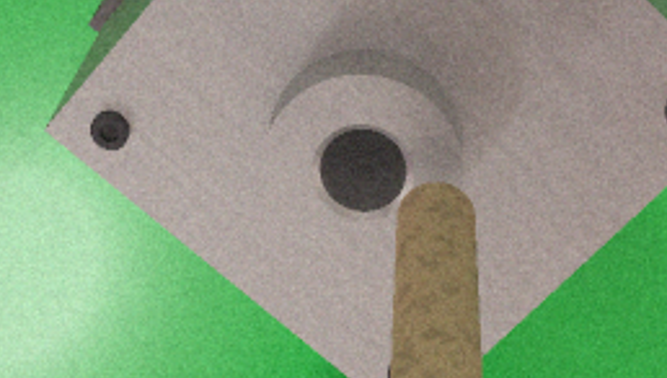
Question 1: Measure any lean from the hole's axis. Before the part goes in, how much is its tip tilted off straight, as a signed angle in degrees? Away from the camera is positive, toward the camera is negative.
-2°
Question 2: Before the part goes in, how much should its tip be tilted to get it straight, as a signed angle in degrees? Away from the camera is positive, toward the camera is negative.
+2°
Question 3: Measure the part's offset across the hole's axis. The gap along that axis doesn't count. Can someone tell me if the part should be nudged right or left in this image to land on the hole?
It should be nudged left.
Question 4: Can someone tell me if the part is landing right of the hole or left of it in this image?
It's landing right of it.
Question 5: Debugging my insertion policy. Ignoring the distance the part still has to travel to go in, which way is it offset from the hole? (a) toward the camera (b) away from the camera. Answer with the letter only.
b
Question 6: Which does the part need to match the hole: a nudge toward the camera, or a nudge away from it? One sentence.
It needs a nudge toward the camera.
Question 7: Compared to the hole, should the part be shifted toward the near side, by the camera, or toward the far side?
Toward the near side, 0.6 mm.
